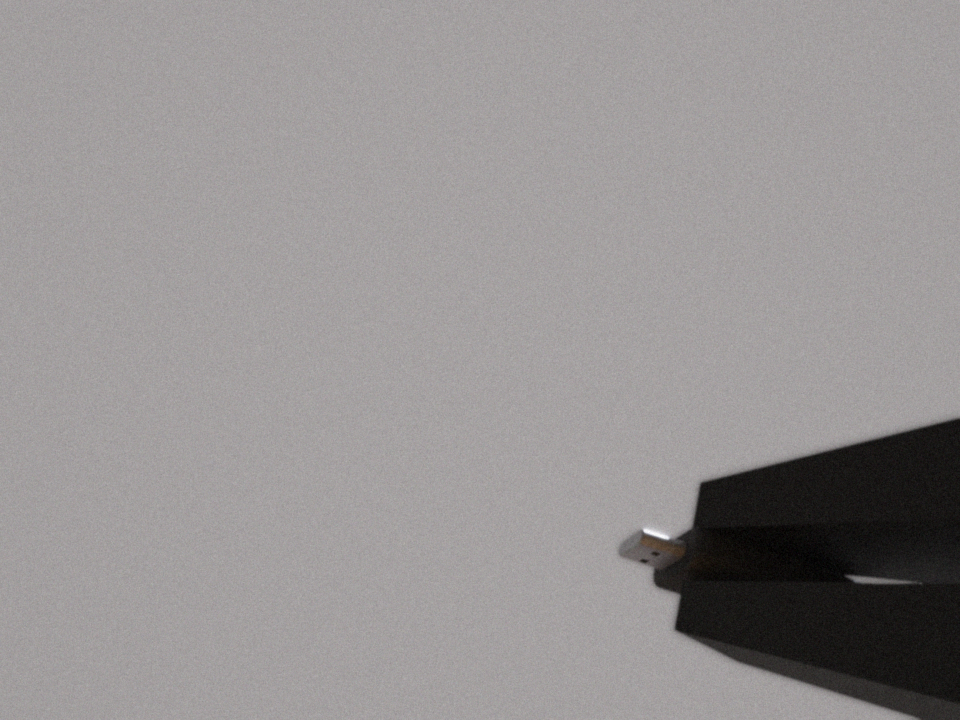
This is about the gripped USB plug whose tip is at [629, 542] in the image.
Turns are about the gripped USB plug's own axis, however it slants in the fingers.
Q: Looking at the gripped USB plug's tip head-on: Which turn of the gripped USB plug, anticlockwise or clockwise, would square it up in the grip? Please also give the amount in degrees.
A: 9.2 degrees clockwise

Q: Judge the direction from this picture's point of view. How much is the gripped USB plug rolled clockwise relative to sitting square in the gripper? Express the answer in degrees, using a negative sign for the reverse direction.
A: -9.2

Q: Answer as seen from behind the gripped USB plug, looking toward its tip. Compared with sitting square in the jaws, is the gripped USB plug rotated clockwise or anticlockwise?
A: clockwise

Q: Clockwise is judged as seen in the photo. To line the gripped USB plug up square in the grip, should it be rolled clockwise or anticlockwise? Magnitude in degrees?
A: 9.2 degrees clockwise
